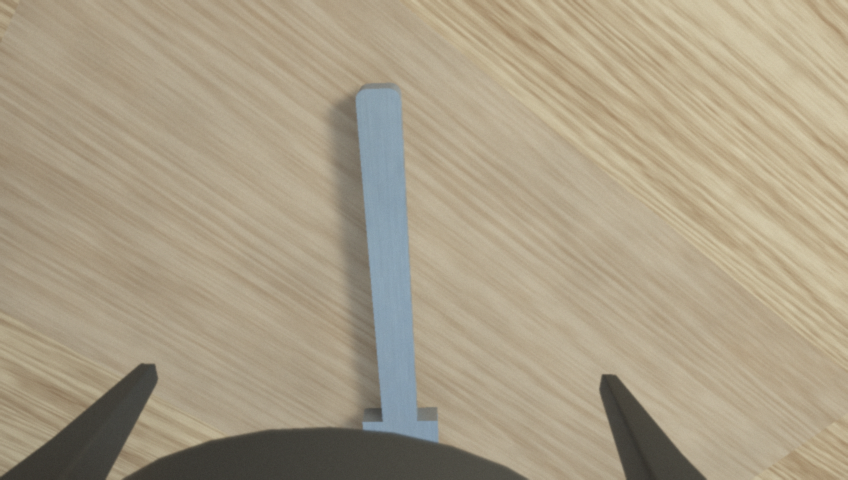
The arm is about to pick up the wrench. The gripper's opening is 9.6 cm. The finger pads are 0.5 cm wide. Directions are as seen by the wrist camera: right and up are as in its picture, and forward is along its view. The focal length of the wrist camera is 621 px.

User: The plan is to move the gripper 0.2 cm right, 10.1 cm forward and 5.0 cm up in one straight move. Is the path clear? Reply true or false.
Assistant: true
